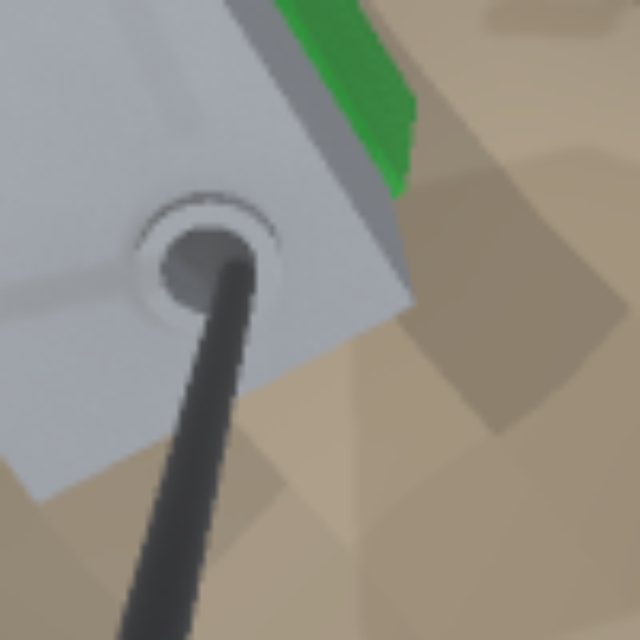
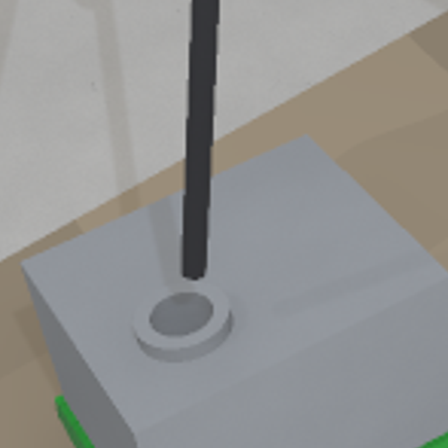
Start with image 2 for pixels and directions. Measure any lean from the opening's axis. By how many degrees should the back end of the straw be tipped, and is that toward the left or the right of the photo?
13°, toward the left.
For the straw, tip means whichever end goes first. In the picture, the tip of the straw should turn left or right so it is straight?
right
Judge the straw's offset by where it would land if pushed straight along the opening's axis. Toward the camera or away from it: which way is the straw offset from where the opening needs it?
Toward
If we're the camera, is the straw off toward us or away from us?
toward us
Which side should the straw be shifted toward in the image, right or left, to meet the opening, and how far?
Left, 3.7 mm
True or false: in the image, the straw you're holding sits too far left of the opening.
False
